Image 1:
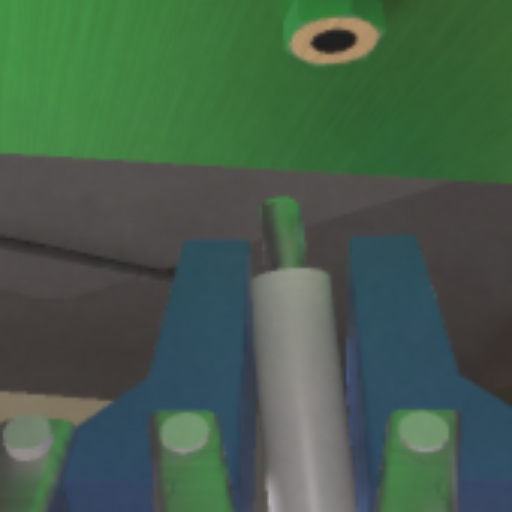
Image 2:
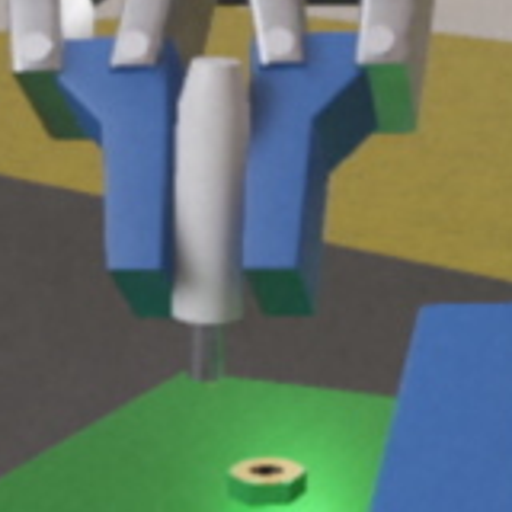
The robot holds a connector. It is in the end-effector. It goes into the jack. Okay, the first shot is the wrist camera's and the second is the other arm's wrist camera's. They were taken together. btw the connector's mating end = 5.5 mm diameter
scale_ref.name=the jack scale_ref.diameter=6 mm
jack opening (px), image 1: (334, 41)
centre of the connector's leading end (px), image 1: (278, 203)
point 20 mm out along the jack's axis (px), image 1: (346, 185)
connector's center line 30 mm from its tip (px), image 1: (305, 430)
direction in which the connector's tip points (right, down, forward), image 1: [-0.08, -0.94, 0.34]
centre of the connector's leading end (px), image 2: (204, 382)
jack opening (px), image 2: (266, 470)
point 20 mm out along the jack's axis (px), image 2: (265, 351)
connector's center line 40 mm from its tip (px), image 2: (214, 126)
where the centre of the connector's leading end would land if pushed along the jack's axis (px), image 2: (206, 489)
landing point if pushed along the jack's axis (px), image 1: (271, 84)

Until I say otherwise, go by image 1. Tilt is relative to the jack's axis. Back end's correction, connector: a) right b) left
b

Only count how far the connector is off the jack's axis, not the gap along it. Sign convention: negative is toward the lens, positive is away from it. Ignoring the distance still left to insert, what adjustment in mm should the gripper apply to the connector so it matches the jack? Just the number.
-9.7

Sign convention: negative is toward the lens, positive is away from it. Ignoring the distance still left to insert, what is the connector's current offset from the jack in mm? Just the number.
9.7

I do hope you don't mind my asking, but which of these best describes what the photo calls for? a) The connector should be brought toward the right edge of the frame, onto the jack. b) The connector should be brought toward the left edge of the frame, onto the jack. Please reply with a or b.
a

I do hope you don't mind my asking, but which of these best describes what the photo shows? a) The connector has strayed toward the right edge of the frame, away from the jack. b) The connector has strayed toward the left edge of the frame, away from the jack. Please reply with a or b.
b
